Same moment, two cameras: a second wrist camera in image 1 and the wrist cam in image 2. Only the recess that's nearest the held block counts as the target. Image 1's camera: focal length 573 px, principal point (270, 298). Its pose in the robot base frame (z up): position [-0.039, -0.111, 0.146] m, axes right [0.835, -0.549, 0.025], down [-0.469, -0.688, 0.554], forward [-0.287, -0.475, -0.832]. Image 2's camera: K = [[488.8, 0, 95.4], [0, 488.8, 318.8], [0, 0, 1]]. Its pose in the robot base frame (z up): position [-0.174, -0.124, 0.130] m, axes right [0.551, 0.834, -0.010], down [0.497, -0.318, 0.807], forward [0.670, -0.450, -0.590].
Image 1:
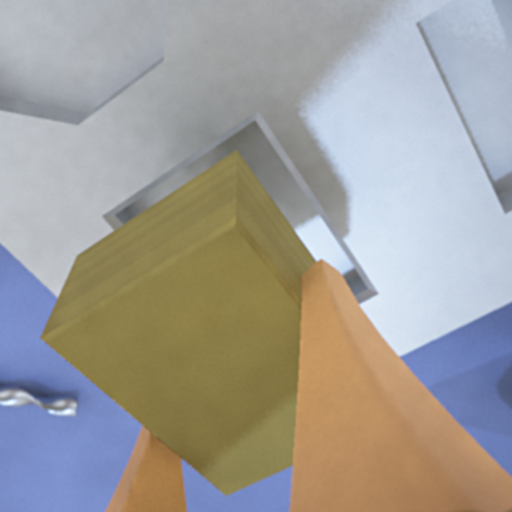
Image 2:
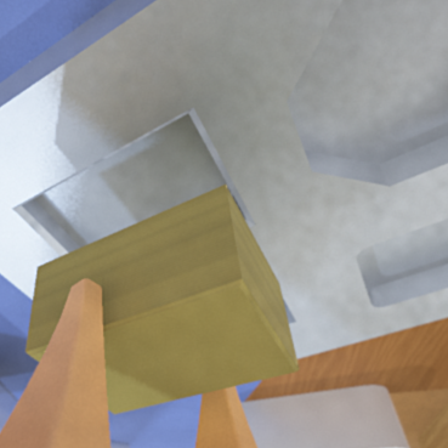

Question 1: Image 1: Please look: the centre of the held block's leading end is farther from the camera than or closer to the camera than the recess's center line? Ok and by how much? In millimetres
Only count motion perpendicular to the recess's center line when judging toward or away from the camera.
5 mm closer

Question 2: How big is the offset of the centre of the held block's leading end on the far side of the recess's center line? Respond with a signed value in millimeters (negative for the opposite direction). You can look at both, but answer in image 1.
-5

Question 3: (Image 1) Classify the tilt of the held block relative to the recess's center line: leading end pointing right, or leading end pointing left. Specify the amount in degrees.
1.2° left

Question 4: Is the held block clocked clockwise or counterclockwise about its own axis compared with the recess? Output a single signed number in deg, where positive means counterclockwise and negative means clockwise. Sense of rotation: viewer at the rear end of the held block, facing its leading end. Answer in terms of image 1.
-0.1

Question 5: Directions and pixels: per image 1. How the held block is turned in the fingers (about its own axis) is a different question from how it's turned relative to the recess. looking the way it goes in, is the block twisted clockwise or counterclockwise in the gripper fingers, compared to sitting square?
clockwise

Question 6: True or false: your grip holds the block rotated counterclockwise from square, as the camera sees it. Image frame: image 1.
False
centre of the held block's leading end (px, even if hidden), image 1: (231, 294)
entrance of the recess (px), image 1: (247, 257)
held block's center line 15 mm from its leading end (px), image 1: (230, 337)
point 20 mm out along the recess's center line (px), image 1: (246, 299)
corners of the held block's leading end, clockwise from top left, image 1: (84, 254), (235, 154), (362, 329), (228, 398)
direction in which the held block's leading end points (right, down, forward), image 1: [-0.04, -0.58, 0.82]
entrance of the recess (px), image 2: (135, 216)
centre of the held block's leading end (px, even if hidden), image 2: (159, 272)
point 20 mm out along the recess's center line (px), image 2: (138, 264)
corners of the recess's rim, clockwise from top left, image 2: (20, 209), (189, 117), (247, 223), (97, 286)
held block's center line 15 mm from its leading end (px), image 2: (161, 317)
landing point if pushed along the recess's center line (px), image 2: (153, 209)
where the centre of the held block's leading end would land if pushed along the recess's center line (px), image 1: (234, 239)

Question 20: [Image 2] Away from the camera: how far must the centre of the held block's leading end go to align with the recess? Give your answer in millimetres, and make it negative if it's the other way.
2

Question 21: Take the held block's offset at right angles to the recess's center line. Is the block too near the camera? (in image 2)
Yes

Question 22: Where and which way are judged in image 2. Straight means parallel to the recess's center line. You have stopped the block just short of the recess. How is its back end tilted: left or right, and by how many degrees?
Left, 1.6°

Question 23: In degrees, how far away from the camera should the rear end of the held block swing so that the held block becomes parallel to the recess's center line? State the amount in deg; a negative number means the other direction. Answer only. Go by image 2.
-0.9
